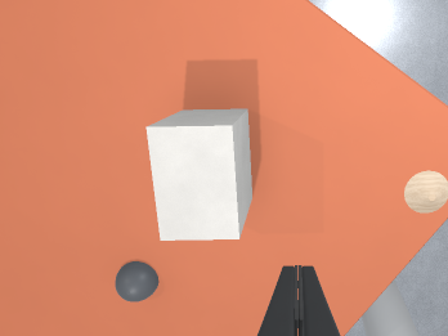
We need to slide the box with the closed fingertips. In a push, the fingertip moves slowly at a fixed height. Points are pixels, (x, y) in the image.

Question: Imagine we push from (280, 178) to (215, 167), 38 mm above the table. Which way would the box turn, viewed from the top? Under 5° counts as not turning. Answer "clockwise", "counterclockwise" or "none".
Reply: none

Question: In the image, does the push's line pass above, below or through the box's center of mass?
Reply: Through it

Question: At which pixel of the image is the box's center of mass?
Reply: (208, 168)

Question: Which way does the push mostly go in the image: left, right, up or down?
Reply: left
